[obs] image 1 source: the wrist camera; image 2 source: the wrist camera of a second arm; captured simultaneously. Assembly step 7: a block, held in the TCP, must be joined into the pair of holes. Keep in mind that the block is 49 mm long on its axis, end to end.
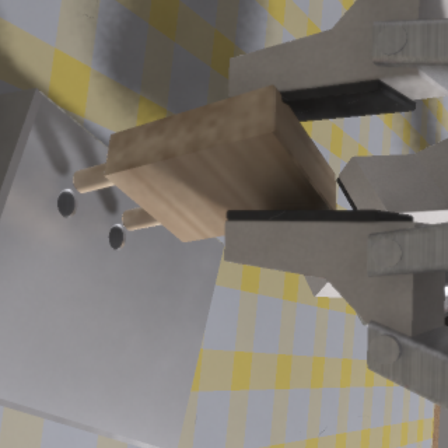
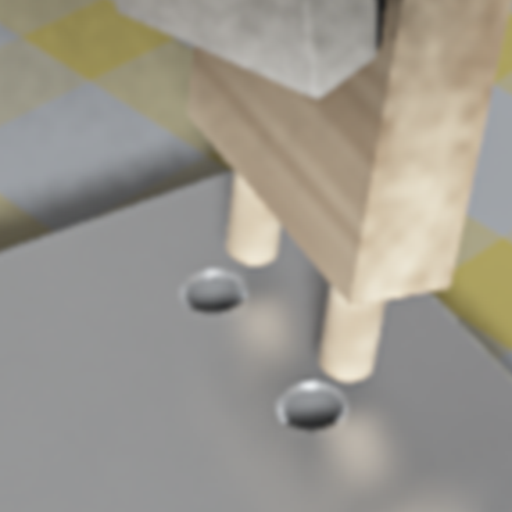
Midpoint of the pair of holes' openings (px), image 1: [93, 221]
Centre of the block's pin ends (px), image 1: [103, 202]
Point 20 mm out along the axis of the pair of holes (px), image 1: [163, 222]
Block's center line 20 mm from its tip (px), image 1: [177, 185]
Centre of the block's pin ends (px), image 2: [296, 309]
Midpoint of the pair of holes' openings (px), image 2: [261, 347]
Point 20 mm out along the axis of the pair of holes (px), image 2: [247, 178]
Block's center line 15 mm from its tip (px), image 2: [316, 176]
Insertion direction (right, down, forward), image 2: [-0.04, 0.66, 0.75]
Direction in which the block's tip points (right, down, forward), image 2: [-0.21, 0.73, 0.65]
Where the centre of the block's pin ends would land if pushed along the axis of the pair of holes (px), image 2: [297, 325]
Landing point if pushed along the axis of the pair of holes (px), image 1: [96, 202]
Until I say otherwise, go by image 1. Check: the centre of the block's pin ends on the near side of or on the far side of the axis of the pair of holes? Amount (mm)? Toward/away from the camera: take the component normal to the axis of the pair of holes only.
Far side, 1 mm
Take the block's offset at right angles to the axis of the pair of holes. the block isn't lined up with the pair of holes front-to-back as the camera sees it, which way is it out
back, away from the camera
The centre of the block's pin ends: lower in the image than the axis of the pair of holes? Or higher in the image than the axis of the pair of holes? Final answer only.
Higher
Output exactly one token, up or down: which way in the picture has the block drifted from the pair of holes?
up
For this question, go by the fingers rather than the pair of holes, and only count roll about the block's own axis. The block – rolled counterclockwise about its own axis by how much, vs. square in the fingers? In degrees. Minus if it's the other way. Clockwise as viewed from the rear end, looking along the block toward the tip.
-24.5
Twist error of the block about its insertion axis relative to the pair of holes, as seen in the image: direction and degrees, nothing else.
clockwise 2.1°
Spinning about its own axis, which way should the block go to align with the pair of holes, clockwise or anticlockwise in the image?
It should go anticlockwise.
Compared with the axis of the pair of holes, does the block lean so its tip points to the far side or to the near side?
Near side
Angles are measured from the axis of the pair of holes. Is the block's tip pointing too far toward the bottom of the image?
Yes
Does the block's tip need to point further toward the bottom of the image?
No
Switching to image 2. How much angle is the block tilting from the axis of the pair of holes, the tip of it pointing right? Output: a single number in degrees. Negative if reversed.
-10.4
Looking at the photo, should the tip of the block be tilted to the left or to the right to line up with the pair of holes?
To the right.
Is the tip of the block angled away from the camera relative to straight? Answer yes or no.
no
